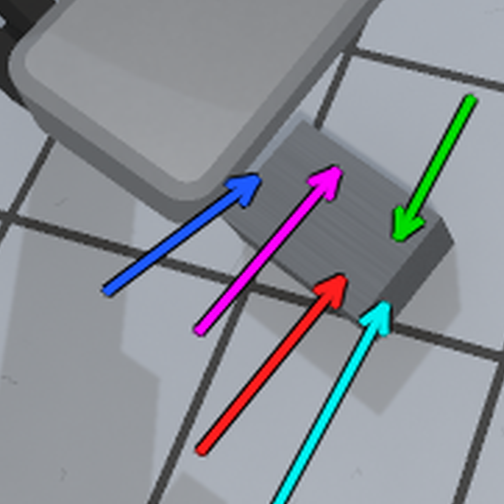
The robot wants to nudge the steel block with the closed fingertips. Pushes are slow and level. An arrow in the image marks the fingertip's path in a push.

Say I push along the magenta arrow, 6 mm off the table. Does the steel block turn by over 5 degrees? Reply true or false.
true
